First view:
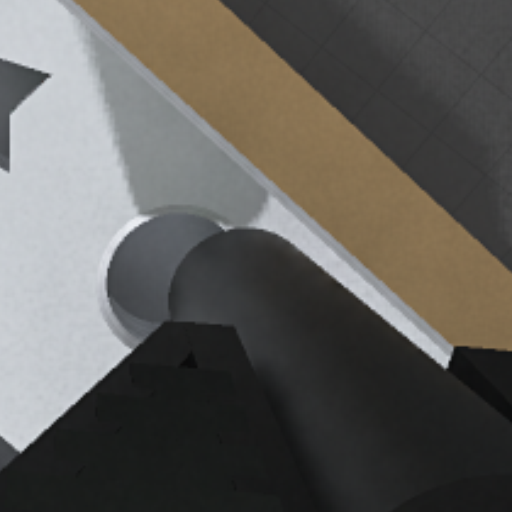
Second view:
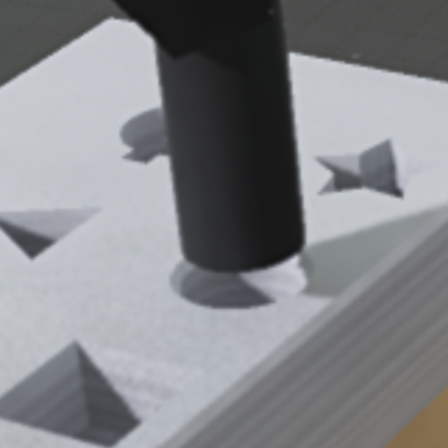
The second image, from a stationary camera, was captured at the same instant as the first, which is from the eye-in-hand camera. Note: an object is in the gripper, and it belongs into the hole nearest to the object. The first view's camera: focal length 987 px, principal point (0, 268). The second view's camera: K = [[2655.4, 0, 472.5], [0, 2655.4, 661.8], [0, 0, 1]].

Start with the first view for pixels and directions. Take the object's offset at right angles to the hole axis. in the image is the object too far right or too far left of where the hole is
too far right
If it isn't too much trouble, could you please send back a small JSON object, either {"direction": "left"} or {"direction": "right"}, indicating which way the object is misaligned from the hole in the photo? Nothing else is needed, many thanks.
{"direction": "right"}
